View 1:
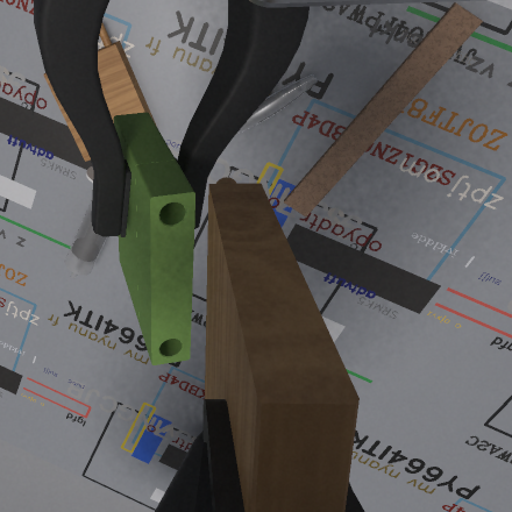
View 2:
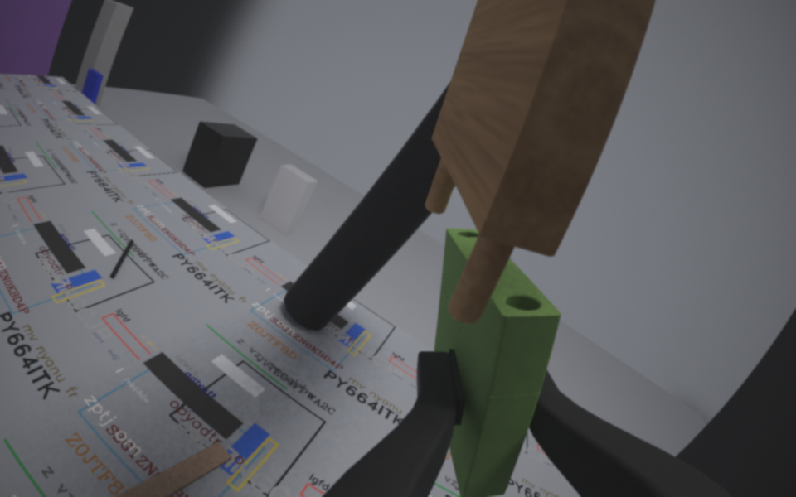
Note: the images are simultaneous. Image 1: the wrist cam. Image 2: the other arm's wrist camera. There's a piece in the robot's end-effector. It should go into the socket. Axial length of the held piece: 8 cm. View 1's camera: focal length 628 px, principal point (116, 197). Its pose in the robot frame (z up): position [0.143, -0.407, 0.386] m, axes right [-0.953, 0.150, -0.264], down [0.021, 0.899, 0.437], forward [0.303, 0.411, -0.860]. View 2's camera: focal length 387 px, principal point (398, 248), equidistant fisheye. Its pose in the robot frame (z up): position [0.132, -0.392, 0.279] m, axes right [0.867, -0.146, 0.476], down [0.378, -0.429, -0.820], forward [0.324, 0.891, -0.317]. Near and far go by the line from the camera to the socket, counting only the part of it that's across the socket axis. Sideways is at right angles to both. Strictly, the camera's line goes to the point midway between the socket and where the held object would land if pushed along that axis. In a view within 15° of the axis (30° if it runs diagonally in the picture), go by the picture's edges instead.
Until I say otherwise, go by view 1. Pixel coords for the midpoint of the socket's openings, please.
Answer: (171, 285)
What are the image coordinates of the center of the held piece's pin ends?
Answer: (223, 269)
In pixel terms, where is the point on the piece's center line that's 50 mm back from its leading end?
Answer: (254, 412)
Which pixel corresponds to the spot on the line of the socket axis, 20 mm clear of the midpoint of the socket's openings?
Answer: (195, 342)
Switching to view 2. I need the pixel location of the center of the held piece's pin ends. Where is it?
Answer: (445, 250)
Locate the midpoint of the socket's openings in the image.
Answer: (490, 260)
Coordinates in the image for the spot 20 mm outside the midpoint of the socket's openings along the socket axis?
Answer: (500, 168)
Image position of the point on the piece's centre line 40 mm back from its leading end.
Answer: (520, 47)
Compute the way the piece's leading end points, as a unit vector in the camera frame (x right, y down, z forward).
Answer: [-0.29, 0.85, 0.44]
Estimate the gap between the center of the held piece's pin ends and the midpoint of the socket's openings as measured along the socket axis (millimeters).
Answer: 4 mm
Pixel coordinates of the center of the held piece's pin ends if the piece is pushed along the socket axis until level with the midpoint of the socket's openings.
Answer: (443, 269)
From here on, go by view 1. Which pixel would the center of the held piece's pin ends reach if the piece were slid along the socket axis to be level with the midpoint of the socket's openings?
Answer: (218, 259)
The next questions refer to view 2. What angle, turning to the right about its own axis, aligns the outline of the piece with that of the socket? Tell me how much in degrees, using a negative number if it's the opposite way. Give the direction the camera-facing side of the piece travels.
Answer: 1
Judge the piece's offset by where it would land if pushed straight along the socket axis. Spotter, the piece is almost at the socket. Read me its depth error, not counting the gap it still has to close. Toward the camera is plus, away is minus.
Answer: +9 mm
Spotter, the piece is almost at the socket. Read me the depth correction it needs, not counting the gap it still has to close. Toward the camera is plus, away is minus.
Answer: -9 mm
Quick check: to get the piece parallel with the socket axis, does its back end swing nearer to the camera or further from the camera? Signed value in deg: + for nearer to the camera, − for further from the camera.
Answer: -6
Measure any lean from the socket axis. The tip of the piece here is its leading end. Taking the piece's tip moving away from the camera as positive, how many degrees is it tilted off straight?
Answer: 6°
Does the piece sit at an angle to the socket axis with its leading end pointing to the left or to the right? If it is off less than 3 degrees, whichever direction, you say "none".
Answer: left
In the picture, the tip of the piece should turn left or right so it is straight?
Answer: right
